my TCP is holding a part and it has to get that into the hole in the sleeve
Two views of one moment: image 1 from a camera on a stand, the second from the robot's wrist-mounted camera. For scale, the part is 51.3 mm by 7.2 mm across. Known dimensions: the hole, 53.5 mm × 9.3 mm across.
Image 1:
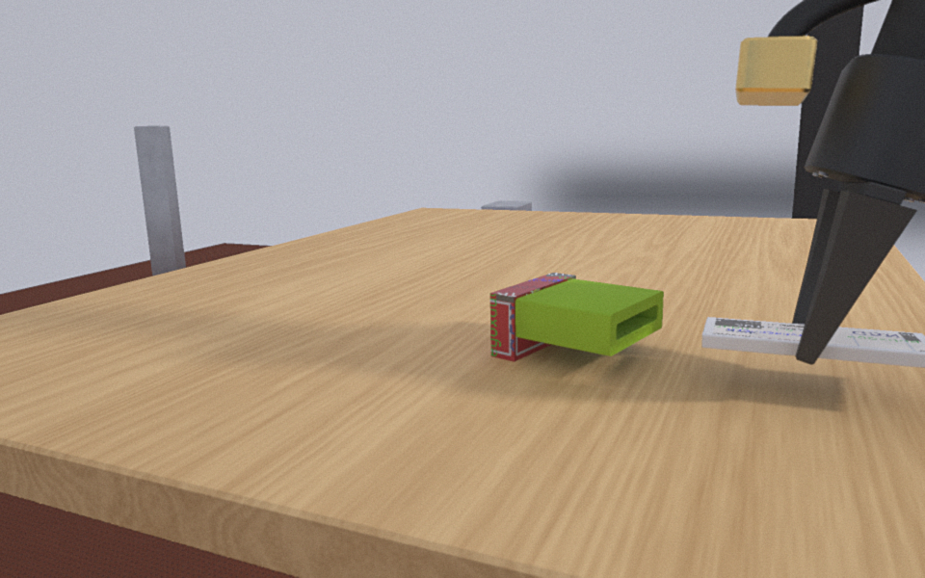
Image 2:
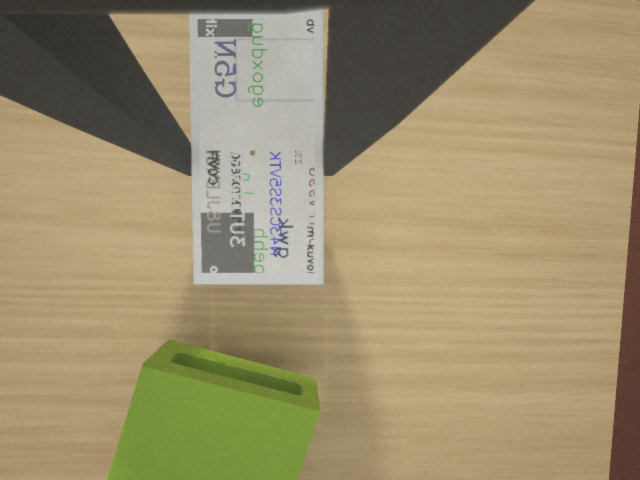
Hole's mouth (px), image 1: (638, 321)
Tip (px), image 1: (704, 331)
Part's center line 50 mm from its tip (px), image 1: (805, 339)
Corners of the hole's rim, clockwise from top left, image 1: (616, 324), (658, 304), (657, 319), (616, 341)
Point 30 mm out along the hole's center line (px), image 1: (689, 330)
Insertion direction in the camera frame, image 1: [-0.77, -0.13, 0.62]
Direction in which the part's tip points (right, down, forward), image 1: [-0.93, -0.07, 0.36]
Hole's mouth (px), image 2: (239, 372)
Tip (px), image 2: (259, 283)
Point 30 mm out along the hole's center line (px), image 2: (261, 302)
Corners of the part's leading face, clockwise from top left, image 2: (194, 285), (200, 282), (321, 282), (322, 285)
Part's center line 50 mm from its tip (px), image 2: (258, 158)
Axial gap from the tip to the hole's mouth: 37.4 mm
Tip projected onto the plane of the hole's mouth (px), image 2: (232, 371)
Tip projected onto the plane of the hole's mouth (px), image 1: (640, 320)
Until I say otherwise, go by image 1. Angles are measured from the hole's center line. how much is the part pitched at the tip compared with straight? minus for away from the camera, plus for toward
+16.9°
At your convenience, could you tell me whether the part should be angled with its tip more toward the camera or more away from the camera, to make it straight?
Away
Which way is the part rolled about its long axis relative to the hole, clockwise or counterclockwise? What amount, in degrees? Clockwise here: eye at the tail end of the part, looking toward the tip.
Clockwise, 4.8 degrees
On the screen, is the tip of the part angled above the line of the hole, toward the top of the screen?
No
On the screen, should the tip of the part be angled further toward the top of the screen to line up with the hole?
Yes
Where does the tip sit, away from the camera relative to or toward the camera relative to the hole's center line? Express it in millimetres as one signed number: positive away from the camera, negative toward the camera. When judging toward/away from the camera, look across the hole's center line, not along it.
+2.7
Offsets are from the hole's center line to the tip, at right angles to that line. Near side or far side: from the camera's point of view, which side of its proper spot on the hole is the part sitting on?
Far side
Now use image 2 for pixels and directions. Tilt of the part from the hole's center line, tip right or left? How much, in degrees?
Right, 17.5 degrees
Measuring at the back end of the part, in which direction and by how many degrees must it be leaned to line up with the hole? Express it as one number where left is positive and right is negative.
-17.5°
